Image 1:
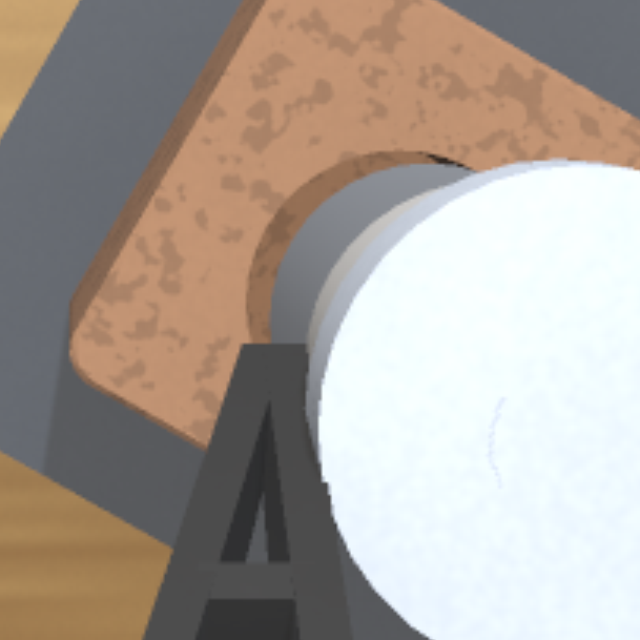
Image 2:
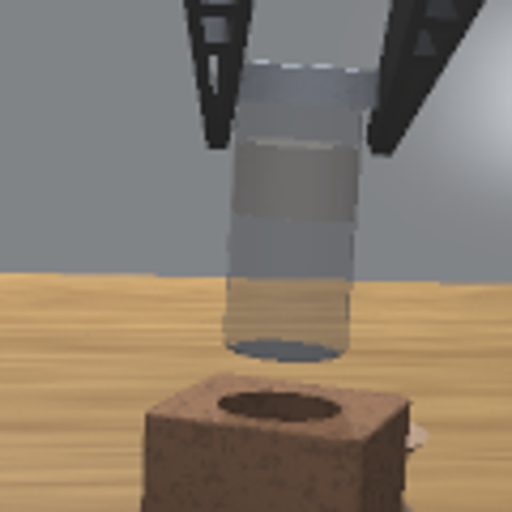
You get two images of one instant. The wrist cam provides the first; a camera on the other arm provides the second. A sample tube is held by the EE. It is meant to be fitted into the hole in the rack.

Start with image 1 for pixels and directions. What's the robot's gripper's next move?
It's lined up and straight, so push it straight in.

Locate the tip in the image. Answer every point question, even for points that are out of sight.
(422, 317)

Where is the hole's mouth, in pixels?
(397, 301)

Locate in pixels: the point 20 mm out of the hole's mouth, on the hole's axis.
(438, 332)

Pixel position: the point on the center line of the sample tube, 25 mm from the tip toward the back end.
(486, 362)

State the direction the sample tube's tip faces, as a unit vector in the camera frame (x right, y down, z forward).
[-0.02, -0.11, 0.99]

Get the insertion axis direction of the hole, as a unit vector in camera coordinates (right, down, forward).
[-0.01, -0.11, 0.99]

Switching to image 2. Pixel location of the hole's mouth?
(279, 405)

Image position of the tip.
(284, 350)

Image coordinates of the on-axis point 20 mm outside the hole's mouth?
(285, 297)

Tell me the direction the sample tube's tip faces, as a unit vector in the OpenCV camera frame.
[-0.07, 0.97, 0.22]

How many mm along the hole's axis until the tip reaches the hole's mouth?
10 mm

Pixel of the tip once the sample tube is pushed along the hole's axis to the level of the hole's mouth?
(281, 405)

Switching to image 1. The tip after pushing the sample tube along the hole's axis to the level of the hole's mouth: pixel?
(402, 302)
